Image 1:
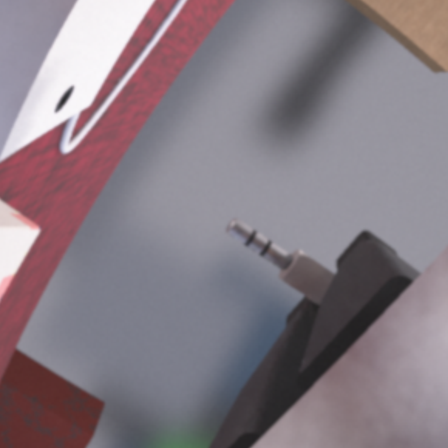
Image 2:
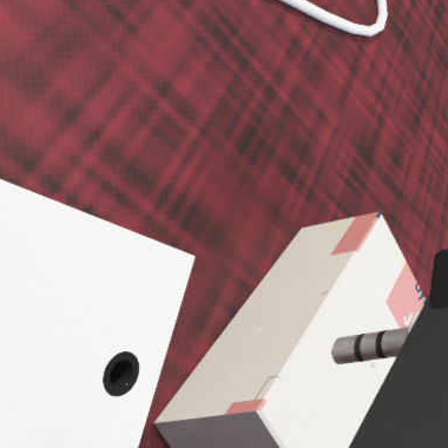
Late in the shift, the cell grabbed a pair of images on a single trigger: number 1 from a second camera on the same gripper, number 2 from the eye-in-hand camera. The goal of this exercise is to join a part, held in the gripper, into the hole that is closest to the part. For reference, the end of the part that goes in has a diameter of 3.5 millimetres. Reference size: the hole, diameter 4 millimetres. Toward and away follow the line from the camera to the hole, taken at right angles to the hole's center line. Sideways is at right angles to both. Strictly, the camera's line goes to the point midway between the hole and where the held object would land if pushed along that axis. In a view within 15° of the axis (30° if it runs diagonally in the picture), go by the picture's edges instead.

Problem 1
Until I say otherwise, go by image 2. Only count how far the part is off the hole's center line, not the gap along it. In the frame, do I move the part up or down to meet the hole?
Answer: up
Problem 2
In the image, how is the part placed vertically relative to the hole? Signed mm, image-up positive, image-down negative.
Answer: -1 mm
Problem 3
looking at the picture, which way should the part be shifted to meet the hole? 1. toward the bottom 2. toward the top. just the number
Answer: 2
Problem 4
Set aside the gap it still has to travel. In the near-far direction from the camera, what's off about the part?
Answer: It's too far from the camera.
